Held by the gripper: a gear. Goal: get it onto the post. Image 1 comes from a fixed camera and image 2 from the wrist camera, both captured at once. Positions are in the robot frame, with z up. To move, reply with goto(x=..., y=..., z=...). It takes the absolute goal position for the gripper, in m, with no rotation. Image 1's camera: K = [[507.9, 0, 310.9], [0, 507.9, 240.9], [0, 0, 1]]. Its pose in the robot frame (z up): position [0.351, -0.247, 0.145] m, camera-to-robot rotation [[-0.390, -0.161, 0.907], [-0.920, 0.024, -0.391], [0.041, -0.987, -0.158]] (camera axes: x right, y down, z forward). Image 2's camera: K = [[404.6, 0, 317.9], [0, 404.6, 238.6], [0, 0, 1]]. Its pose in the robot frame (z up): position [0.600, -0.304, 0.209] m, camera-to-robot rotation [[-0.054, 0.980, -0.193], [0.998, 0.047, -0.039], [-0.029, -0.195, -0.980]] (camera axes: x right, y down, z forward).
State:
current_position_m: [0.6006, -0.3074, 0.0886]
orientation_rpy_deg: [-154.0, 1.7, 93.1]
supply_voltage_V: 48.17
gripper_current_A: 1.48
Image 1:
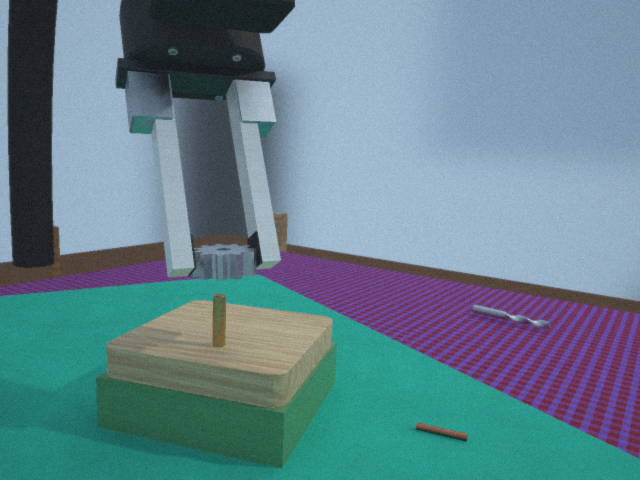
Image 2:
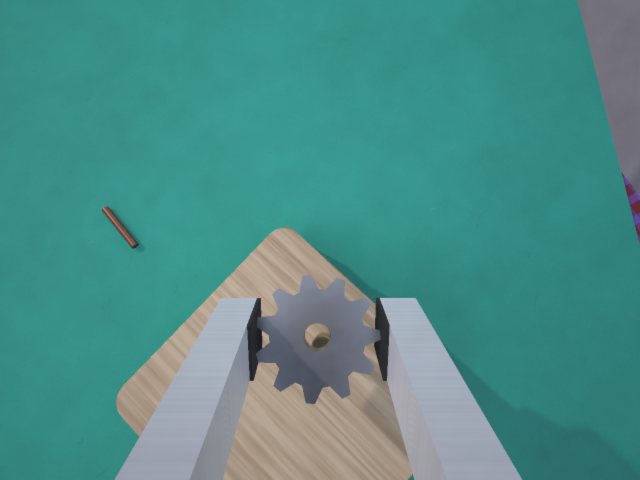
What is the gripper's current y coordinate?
-0.3074 m
